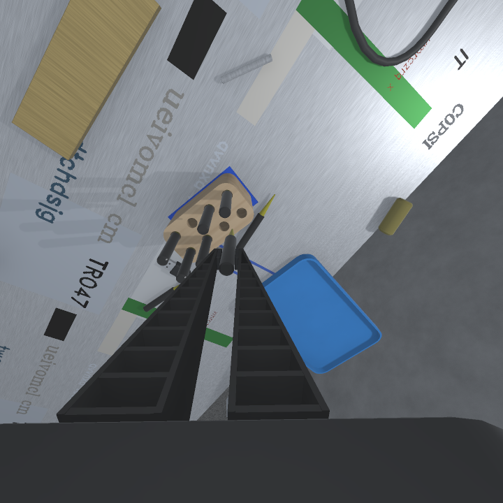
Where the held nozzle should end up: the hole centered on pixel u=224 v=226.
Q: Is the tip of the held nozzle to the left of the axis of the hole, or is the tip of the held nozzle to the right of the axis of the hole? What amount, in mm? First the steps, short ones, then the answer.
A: Tip at (232, 229), hole at (224, 226)
Gap along the axis ≈ 27.5 mm
Pushed straight in, it lands at (232, 218)
Its miss has a component of 7.9 px right
Scale that way ≈ 1.14 px/mm
Offset = 7.9 / 1.14 = 6.9 mm
So: right, 6.9 mm
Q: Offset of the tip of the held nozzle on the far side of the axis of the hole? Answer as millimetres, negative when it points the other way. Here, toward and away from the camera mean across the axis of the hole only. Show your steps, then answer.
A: Tip at (232, 229), hole at (224, 226)
Gap along the axis ≈ 27.5 mm
Pushed straight in, it lands at (232, 218)
Its miss has a component of 9.0 px to the near side
Scale that way ≈ 1.07 px/mm
Offset = 9.0 / 1.07 = 8.4 mm
So: -8.4
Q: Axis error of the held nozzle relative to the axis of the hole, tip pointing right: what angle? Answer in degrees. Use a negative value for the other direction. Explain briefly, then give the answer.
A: Tip at (232, 229)
50 mm back along its center line: (228, 252)
If it were straight, that would be at (231, 258)
The difference has a component of 2.7 px left
At about 1.62 px/mm, that's 2.7 / 1.62 = 1.7 mm
Its back end leans asin(1.7 / 50) = 2° that way, so its tip points right
So: 2
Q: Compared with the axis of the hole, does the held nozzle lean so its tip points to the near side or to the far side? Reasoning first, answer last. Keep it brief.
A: Tip at (232, 229)
50 mm back along its center line: (228, 252)
If it were straight, that would be at (231, 258)
The difference has a component of 5.1 px to the near side
At about 1.44 px/mm, that's 5.1 / 1.44 = 3.5 mm
Its back end leans asin(3.5 / 50) = 4° that way, so its tip points to the far side
So: far side
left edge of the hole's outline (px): (218, 225)
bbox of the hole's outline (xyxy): [218, 221, 229, 231]
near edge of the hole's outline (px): (224, 221)
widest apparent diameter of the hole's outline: 11 px
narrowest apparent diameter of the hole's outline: 10 px
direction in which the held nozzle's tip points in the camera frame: [-0.02, -0.36, 0.93]
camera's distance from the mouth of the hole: 24.4 cm
